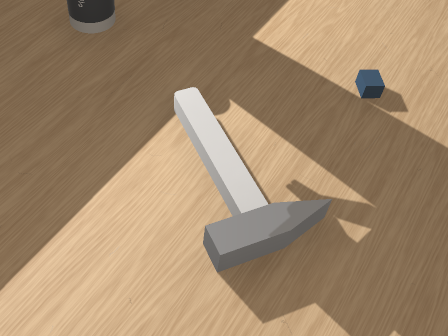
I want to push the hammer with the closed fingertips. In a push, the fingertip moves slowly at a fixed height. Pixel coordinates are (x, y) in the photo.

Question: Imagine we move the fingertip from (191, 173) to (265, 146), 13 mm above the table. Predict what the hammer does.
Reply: It slides, and turns clockwise by about 40° (seen from above).
